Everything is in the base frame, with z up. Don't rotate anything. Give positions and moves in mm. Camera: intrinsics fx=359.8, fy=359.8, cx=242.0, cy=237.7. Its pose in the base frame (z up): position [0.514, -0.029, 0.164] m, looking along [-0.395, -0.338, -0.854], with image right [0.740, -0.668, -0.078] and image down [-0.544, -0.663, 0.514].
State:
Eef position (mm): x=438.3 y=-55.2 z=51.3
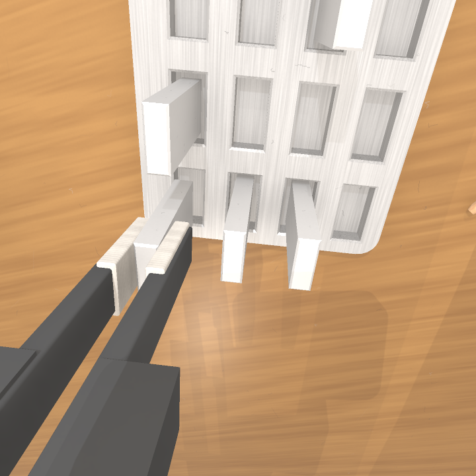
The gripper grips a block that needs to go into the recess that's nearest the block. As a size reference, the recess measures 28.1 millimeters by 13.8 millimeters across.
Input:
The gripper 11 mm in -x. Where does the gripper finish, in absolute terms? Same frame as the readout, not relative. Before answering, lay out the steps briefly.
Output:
Now at x=438.3 y=-55.2 z=51.3
Move by x=-11.0 y=0.0 z=0.0
x: 438.3 - 11.0 = 427.3
y: -55.2 + 0.0 = -55.2
z: 51.3 + 0.0 = 51.3
Answer: x=427.3 y=-55.2 z=51.3
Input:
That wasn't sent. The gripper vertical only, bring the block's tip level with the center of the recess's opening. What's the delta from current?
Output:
x=0.0 y=0.0 z=-5.2
